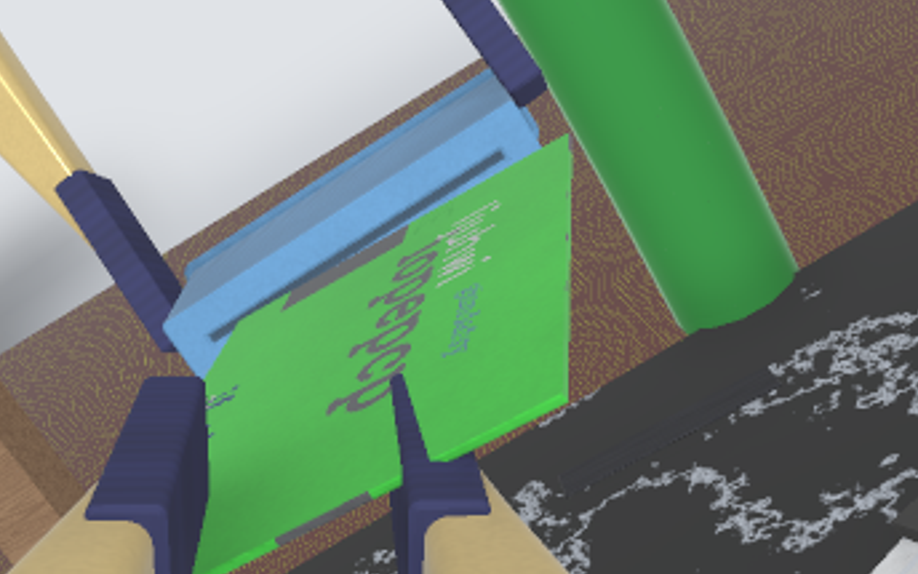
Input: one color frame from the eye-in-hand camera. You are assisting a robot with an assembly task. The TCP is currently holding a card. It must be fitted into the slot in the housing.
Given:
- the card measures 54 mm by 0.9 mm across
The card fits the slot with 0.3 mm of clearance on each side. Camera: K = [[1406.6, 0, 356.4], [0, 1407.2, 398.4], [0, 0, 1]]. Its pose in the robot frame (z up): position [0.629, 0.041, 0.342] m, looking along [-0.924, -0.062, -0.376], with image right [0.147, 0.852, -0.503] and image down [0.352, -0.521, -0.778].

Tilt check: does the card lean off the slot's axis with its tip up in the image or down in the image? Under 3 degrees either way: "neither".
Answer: Up

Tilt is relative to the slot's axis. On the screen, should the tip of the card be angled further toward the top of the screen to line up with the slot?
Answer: No

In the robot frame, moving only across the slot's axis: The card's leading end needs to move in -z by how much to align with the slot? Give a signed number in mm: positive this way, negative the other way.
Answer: 3.2

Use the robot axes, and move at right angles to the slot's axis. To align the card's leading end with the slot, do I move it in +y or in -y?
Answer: -y

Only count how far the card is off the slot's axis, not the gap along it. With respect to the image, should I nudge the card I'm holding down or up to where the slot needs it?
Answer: down

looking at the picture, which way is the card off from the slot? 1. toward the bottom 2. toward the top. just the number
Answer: 2

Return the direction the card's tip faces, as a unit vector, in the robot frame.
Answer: [-0.96, 0.28, -0.10]

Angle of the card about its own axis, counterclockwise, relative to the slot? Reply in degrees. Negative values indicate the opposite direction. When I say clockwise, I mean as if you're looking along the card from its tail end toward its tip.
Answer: -1

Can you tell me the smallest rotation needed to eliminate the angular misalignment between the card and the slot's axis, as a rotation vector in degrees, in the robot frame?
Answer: [-1, -1, 8]

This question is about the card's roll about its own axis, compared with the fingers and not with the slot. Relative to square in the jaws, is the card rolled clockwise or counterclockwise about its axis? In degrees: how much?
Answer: Counterclockwise, 32 degrees

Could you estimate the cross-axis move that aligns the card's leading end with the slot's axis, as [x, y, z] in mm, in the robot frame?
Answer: [-0.9, -9.9, -3.2]
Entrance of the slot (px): (353,249)
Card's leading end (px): (398,233)
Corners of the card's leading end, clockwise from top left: (247,315), (559,137), (563,142), (250,320)
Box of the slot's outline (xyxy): [212, 153, 500, 341]
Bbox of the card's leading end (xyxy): [247, 137, 563, 320]
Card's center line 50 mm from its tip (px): (344,373)
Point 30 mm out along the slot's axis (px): (347,299)
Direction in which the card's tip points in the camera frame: [0.14, -0.41, 0.90]
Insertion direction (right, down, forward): [0.02, -0.33, 0.95]
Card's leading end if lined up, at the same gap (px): (348,287)
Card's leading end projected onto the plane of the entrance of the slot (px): (397,200)
